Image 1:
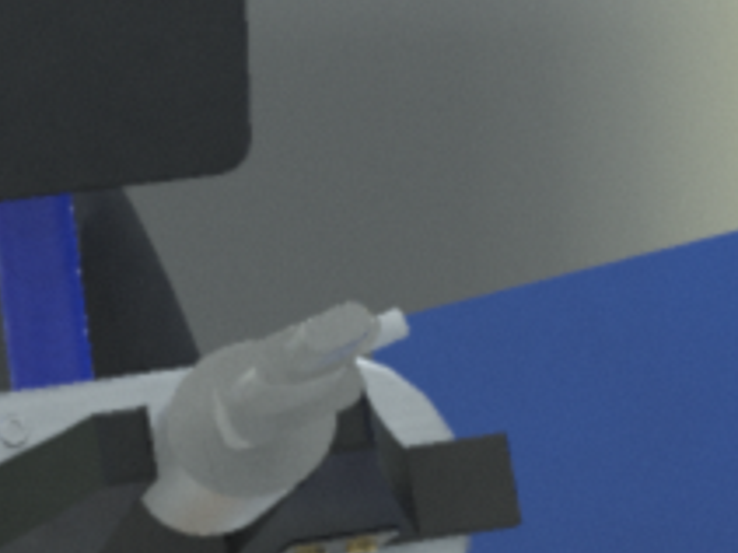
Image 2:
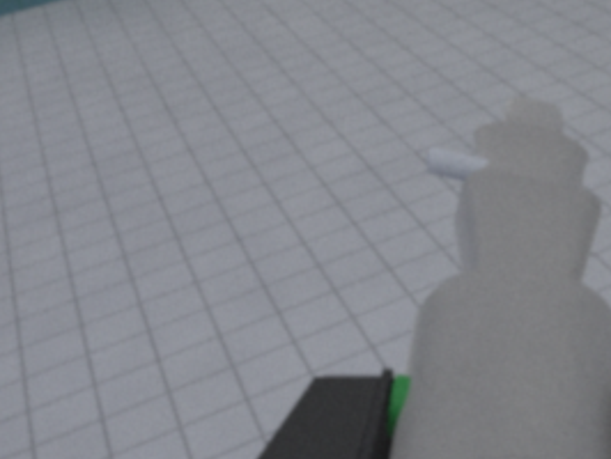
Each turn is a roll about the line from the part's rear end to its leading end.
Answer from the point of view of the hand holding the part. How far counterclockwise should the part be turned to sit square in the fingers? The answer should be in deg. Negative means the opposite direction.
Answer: 15.4
